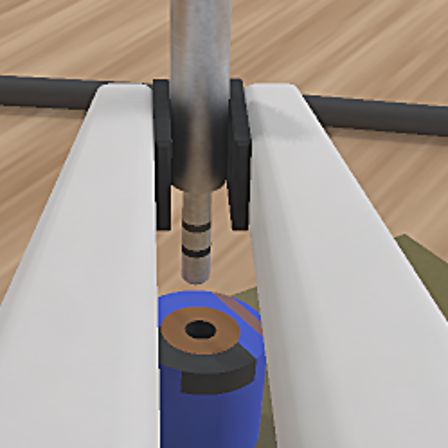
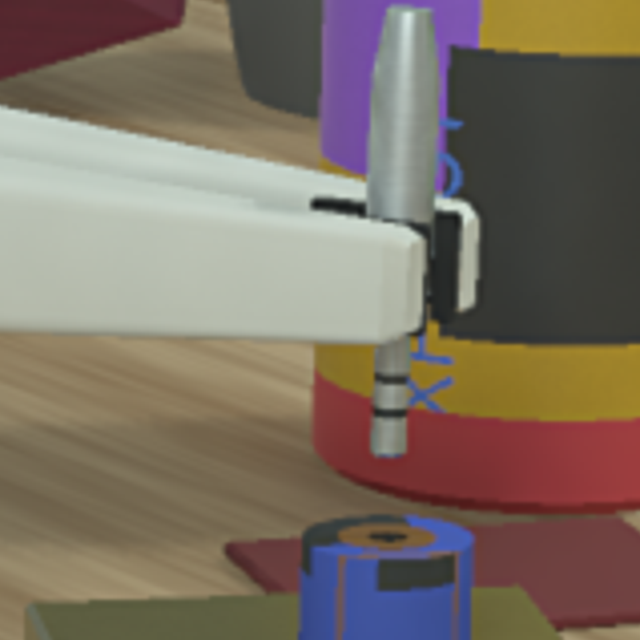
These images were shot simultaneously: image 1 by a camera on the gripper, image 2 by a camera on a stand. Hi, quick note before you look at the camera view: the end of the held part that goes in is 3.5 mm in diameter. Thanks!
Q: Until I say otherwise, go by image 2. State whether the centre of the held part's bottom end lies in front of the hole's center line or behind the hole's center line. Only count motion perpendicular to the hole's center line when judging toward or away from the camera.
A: behind

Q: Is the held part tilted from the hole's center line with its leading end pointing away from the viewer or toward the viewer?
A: toward

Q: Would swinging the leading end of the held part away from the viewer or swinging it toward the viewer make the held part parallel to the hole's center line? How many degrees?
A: away, 2 degrees

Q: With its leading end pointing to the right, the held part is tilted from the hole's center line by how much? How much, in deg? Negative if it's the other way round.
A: -1
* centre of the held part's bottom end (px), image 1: [195, 279]
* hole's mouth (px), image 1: [200, 330]
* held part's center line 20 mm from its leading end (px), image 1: [198, 133]
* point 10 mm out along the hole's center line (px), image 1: [205, 262]
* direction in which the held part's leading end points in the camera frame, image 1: [-0.01, 0.90, 0.44]
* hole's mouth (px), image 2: [387, 537]
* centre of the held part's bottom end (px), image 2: [387, 456]
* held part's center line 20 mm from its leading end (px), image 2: [397, 261]
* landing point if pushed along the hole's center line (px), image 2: [385, 533]
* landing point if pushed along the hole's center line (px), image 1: [191, 333]

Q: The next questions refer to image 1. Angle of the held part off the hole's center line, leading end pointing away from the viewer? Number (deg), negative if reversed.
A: 0

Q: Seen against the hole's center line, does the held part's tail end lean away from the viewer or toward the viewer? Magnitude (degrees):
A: 0 degrees
